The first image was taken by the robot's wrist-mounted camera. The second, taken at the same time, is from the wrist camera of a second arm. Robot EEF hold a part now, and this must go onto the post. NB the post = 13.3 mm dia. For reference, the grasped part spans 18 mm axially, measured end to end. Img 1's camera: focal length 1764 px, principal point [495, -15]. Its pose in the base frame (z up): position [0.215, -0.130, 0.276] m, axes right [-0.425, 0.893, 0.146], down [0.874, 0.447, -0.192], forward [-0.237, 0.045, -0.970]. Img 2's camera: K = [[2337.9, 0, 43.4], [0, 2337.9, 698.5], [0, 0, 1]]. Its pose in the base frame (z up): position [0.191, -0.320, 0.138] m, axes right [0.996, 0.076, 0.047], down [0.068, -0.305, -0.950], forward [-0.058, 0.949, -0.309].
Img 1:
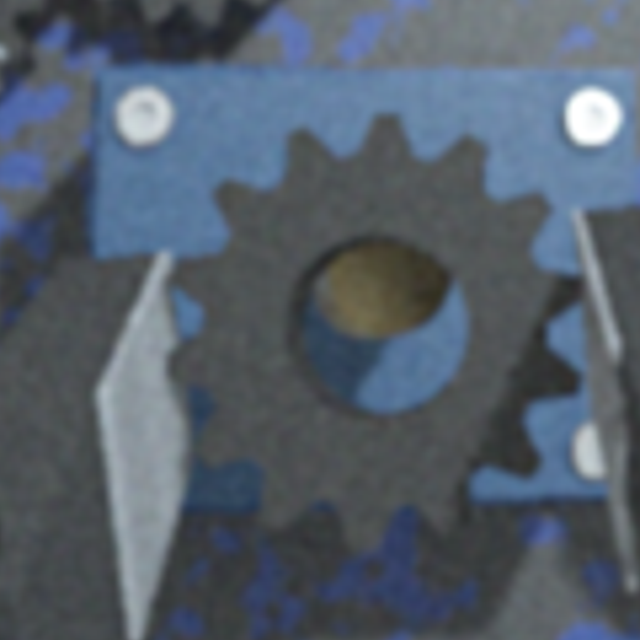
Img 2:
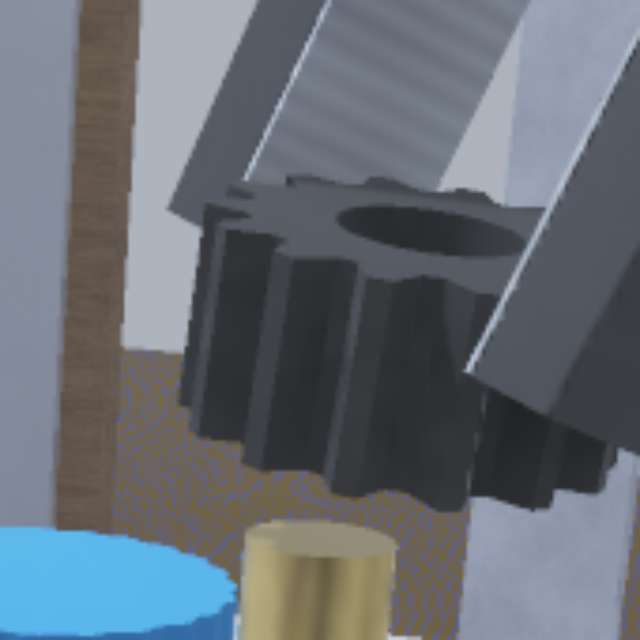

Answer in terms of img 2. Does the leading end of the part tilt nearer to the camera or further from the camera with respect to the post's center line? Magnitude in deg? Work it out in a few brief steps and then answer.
If it were straight, the part would be seen about 79° from end-on
It's seen about 72° from end-on
Its back end leans 79 - 72 = 7° nearer to the camera, so its leading end points further from the camera
Answer: 7° further
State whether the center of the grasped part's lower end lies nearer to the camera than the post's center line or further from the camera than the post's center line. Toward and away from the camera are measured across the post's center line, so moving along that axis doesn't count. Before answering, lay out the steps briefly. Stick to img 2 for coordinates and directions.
Leading end at [394, 432], post at [320, 538]
Gap along the axis ≈ 9.6 mm
Pushed straight on, it lands at [384, 539]
Its miss has a component of 4.3 px further from the camera
Scale that way ≈ 2.67 px/mm
Offset = 4.3 / 2.67 = 1.6 mm
Answer: further
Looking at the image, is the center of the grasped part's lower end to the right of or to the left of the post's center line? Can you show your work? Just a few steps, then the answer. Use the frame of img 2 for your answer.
Leading end at [394, 432], post at [320, 538]
Gap along the axis ≈ 9.6 mm
Pushed straight on, it lands at [384, 539]
Its miss has a component of 63.8 px to the right
Scale that way ≈ 11.39 px/mm
Offset = 63.8 / 11.39 = 5.6 mm
Answer: right
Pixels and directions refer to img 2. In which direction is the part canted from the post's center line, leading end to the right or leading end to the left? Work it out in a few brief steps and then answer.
Leading end at [394, 432]
10 mm back along its center line: [414, 321]
If it were straight, that would be at [405, 318]
The difference has a component of 9.2 px to the right
At about 11.77 px/mm, that's 9.2 / 11.77 = 0.8 mm
Its back end leans asin(0.8 / 10) = 5° that way, so its leading end points to the left
Answer: left
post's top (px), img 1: [391, 271]
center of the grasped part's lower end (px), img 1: [386, 326]
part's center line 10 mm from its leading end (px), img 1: [380, 326]
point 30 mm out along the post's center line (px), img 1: [421, 259]
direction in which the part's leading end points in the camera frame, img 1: [-0.01, 0.18, 0.98]
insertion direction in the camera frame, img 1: [-0.15, 0.19, 0.97]
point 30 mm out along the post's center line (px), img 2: [350, 193]
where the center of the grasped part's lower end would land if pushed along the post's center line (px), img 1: [378, 326]
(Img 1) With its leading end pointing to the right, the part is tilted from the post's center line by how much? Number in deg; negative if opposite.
8
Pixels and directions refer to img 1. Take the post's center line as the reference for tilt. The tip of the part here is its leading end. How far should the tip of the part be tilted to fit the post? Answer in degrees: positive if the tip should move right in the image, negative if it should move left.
-8°
